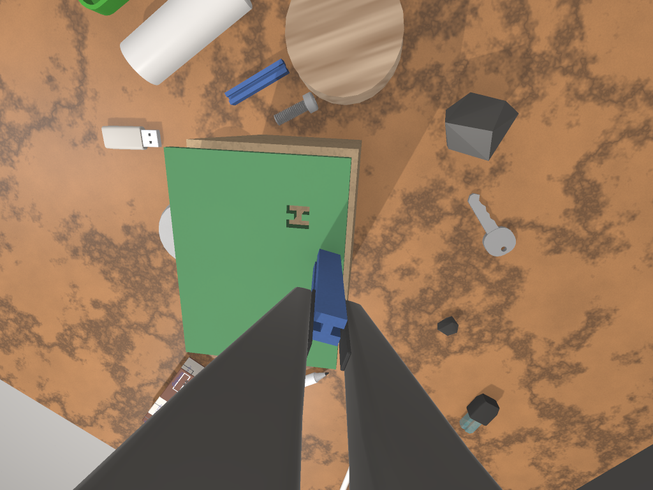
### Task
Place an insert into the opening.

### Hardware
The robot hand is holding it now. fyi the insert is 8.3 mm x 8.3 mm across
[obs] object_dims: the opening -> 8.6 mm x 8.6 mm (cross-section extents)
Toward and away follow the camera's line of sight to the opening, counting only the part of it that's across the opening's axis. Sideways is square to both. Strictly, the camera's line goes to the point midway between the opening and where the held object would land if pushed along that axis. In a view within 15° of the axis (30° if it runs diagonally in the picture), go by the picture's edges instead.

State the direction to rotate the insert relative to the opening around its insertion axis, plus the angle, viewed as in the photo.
counterclockwise, 14.7°

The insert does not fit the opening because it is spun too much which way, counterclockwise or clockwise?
clockwise

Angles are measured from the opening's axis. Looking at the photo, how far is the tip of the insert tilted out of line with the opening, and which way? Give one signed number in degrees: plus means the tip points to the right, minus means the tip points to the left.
-6.0°

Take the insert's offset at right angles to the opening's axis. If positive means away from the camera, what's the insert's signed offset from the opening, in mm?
+10.7 mm

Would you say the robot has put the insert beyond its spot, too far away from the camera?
Yes

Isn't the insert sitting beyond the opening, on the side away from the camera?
Yes

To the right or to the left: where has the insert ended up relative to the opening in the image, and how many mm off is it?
To the right, 17.0 mm

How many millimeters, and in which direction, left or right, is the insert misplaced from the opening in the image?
17.0 mm, right
